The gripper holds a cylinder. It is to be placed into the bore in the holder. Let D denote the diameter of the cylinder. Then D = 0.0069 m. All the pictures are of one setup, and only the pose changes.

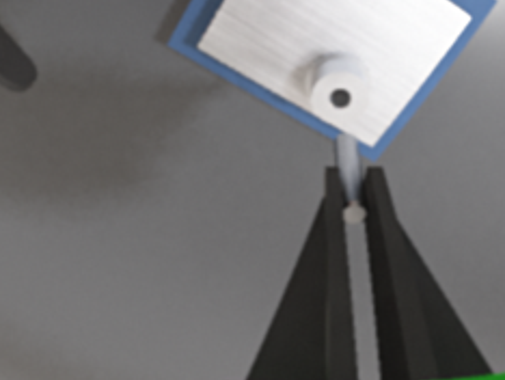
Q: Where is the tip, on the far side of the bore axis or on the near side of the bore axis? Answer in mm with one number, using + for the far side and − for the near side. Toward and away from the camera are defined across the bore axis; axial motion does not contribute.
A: 0
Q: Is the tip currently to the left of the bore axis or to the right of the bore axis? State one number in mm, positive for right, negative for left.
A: 0

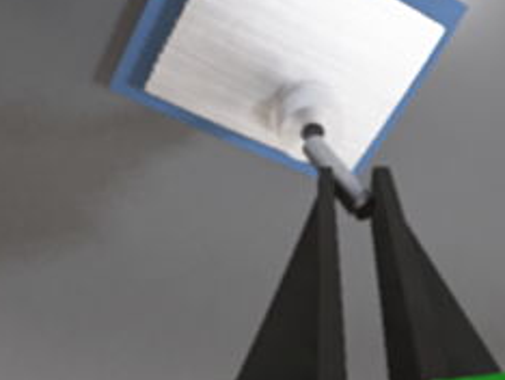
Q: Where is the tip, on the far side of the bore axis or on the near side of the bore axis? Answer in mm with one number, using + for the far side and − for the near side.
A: -2
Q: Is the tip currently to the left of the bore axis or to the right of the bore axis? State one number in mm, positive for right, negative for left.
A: -1

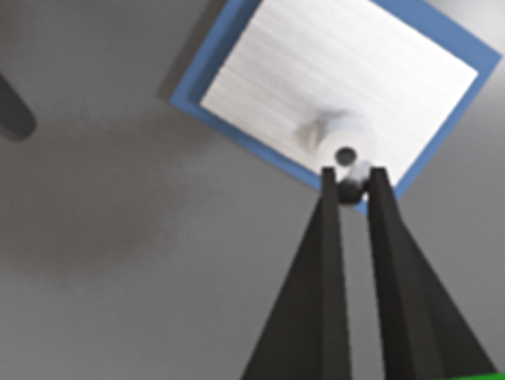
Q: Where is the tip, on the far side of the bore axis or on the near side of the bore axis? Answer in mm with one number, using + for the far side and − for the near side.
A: -3
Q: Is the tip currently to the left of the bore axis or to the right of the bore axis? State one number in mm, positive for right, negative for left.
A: 5
